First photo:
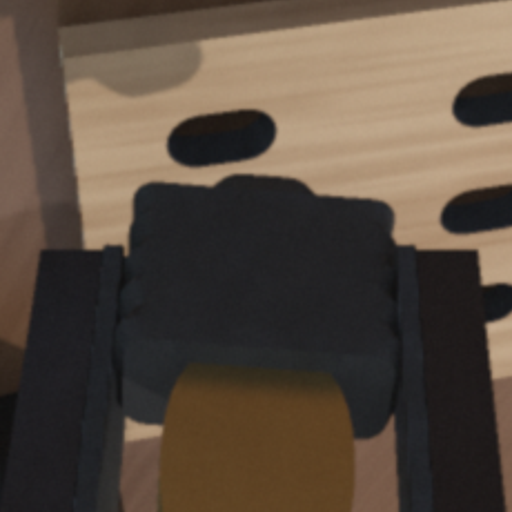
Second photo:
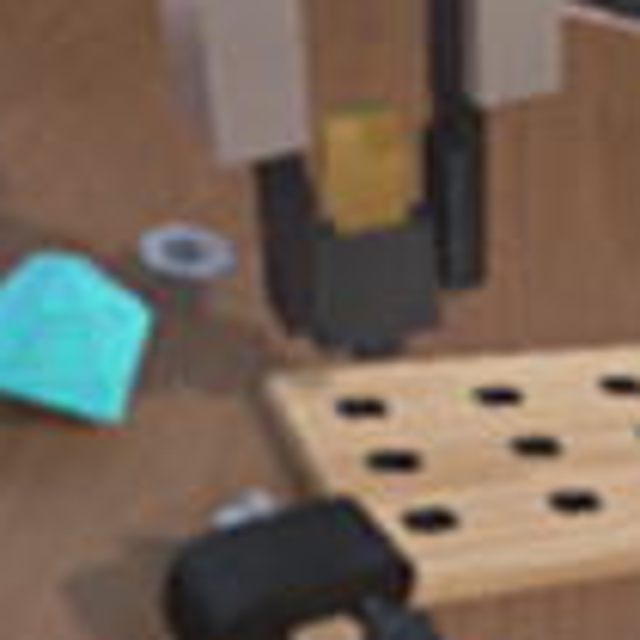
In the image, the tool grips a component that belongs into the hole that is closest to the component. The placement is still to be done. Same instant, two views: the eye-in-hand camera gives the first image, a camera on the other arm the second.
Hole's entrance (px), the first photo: (221, 138)
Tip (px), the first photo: (263, 200)
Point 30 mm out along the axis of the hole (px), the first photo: (283, 350)
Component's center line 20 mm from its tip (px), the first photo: (259, 330)
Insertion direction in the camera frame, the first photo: [-0.22, -0.72, 0.65]
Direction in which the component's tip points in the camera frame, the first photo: [0.00, -0.64, 0.77]
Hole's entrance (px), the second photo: (361, 407)
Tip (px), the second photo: (379, 355)
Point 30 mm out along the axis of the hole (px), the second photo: (391, 276)
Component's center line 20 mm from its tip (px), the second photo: (371, 261)
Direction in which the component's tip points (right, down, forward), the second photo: [0.17, 0.83, 0.54]
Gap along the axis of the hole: 0.0114 m
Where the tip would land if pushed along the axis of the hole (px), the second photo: (368, 403)
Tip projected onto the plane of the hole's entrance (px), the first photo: (240, 126)
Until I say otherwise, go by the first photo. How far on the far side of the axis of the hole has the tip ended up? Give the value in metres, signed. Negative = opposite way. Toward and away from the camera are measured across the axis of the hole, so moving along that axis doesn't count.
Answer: -0.0009
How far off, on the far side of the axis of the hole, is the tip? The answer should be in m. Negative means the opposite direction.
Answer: -0.0009
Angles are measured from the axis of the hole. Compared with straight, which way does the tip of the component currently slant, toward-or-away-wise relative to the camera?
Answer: Away from the camera
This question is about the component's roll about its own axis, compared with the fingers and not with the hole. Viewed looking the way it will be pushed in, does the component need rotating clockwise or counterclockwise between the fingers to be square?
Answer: counterclockwise
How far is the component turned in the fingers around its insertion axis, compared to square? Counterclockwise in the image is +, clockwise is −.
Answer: -6°
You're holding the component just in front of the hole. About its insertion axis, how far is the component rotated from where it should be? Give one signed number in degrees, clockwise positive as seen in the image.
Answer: +6°
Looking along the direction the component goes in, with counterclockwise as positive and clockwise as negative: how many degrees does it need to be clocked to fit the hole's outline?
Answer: 6°
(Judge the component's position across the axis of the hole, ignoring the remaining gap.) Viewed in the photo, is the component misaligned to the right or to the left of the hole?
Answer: Right
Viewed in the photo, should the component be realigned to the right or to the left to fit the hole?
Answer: Left
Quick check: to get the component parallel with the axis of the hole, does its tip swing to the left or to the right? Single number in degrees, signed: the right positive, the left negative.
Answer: -11
